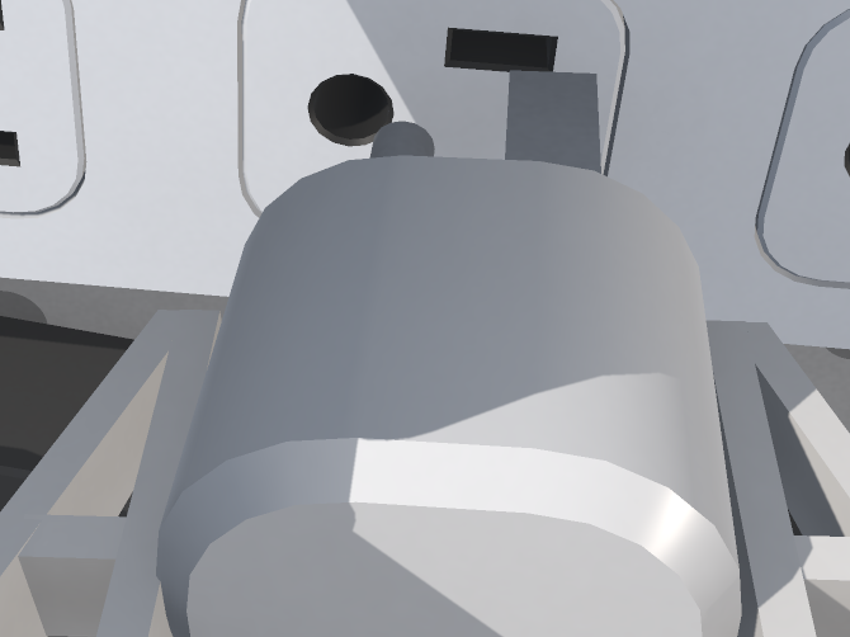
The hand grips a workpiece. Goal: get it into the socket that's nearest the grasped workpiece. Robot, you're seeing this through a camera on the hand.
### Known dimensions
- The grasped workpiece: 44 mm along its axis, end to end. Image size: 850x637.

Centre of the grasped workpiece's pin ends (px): (480, 146)
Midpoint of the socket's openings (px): (426, 116)
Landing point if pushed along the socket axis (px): (481, 128)
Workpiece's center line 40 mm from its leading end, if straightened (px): (473, 577)
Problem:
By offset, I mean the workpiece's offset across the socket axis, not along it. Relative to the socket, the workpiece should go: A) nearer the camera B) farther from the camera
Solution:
A
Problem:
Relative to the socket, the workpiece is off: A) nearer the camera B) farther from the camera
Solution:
B
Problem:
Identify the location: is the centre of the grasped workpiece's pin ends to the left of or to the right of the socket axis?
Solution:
Right
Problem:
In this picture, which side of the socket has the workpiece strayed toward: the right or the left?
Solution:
It has strayed toward the right.
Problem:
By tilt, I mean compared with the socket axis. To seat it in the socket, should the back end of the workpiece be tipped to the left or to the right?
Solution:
right
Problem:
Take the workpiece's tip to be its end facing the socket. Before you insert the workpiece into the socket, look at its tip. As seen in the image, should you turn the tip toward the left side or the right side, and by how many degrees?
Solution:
The left side, 2.1 degrees
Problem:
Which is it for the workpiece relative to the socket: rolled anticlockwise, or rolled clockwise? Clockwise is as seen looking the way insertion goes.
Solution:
Anticlockwise
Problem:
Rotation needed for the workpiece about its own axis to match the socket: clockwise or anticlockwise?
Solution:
Clockwise
